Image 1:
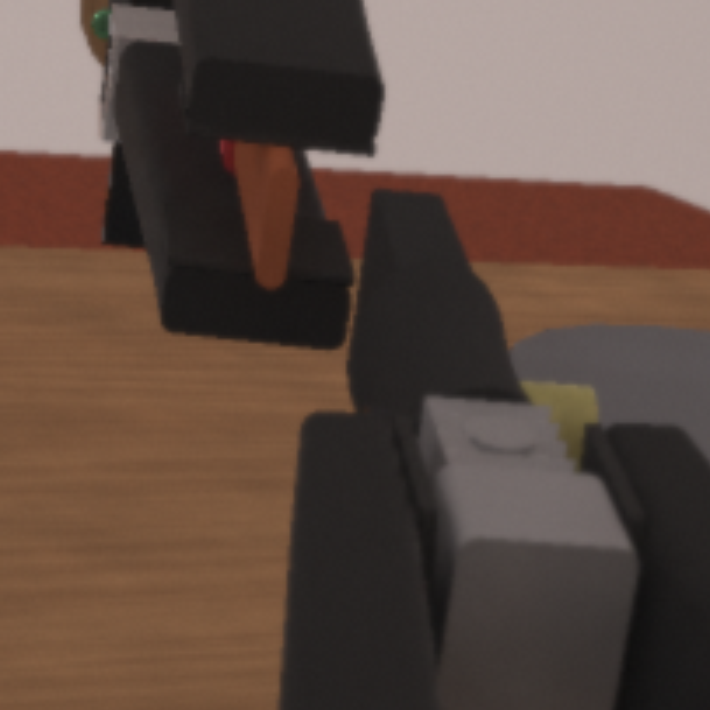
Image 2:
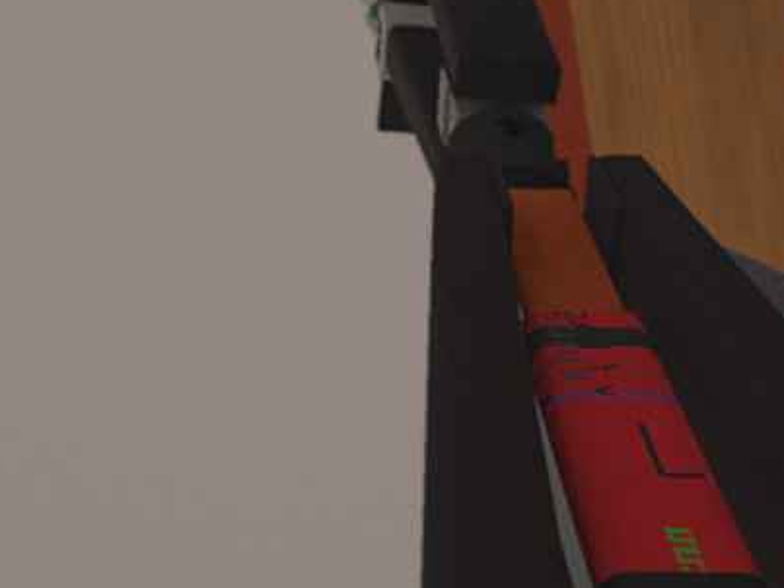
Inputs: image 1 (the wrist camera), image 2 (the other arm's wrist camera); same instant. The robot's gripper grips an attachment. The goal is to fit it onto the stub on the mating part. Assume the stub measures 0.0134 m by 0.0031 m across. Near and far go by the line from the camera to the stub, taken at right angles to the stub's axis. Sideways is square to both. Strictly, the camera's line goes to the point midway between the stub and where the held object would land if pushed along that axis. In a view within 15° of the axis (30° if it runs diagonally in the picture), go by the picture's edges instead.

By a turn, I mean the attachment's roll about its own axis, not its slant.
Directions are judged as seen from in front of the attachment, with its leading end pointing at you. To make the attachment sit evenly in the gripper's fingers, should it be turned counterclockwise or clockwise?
clockwise

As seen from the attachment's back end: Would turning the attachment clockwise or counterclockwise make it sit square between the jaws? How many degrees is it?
counterclockwise, 3°

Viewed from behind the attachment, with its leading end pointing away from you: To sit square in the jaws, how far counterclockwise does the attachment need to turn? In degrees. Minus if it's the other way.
3
